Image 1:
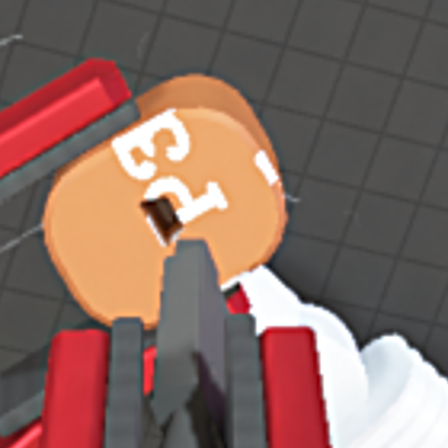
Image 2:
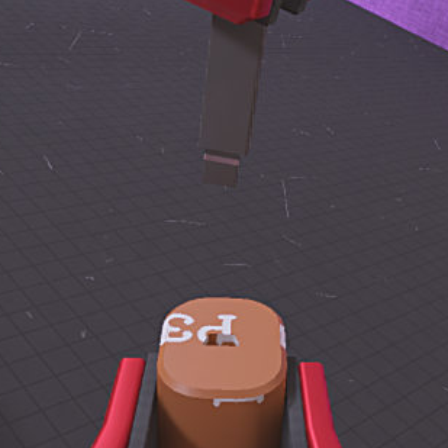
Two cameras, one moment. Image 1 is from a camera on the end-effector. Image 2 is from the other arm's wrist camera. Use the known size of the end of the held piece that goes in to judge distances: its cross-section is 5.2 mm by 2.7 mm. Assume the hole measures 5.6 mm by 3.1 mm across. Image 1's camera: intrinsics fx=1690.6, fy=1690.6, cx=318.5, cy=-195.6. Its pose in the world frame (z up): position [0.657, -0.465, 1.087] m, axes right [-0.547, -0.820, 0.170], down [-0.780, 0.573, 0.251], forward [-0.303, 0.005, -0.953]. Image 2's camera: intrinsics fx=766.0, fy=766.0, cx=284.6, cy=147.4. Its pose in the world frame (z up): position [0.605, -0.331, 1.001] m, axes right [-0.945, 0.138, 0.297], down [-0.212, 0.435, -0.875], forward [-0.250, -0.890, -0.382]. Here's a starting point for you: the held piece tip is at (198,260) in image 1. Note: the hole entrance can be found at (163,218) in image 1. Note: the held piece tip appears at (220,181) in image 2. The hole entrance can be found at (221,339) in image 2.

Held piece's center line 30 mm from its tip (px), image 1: (190,428)
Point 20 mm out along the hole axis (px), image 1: (161,279)
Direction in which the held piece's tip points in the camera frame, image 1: [-0.05, -0.14, 0.99]
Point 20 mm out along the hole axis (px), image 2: (226,226)
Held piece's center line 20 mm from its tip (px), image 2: (235,55)
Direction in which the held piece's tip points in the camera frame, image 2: [-0.15, 0.88, 0.45]
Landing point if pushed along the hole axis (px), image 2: (214,321)
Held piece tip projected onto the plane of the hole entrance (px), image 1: (196,186)

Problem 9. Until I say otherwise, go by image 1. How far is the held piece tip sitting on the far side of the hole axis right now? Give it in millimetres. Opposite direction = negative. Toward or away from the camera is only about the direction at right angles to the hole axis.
-3

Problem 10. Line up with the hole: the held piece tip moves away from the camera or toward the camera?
Away

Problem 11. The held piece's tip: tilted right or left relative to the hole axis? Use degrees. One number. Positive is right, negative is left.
2

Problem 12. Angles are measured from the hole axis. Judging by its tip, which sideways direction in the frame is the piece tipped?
Right

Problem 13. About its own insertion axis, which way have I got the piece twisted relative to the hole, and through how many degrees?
Clockwise, through 9 degrees.

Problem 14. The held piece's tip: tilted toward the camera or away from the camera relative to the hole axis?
Toward

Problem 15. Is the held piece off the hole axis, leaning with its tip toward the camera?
Yes
